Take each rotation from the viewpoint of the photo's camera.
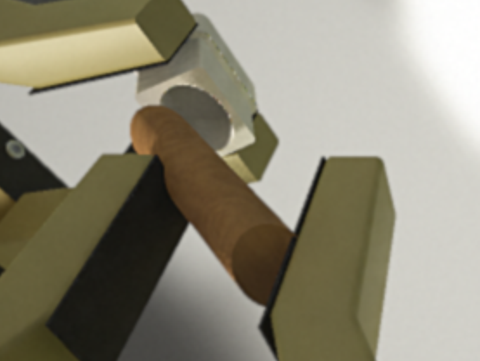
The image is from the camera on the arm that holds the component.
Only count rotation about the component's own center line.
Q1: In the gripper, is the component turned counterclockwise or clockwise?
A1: Counterclockwise
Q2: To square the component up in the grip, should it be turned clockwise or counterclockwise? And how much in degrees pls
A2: 13 deg clockwise
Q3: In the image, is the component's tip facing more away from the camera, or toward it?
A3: Away
